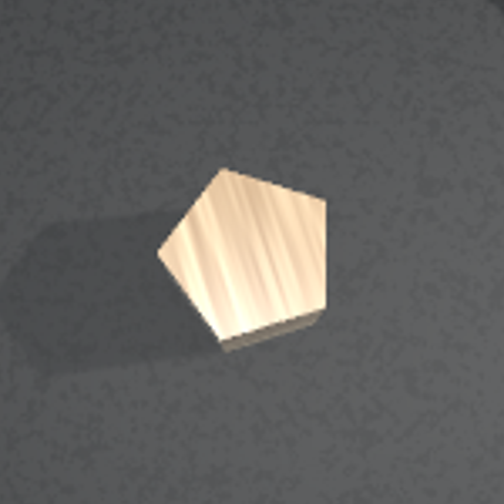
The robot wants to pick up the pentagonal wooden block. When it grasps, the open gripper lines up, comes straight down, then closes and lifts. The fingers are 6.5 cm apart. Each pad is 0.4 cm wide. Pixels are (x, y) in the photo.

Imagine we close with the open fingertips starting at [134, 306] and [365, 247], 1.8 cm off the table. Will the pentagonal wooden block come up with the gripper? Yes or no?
Yes
